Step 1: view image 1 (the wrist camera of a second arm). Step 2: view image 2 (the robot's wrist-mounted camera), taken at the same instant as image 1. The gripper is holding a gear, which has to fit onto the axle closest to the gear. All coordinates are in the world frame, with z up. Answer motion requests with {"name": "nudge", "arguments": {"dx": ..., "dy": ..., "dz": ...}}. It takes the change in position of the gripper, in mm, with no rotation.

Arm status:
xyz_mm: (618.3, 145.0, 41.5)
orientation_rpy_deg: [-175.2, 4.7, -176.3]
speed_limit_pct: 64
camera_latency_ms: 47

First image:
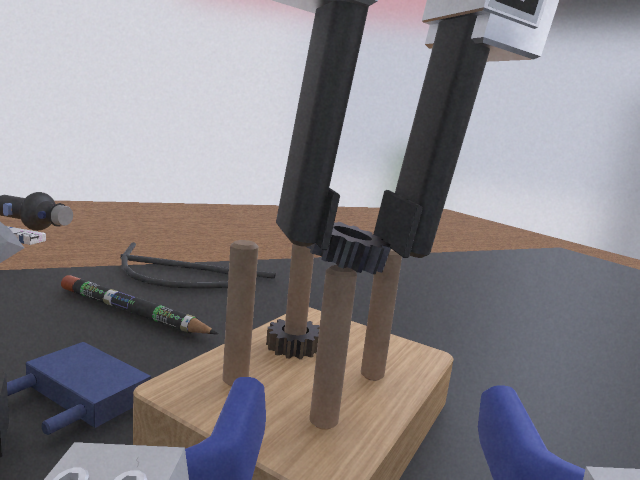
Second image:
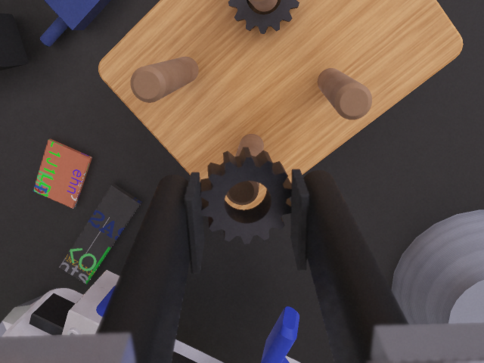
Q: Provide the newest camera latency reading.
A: 47 ms
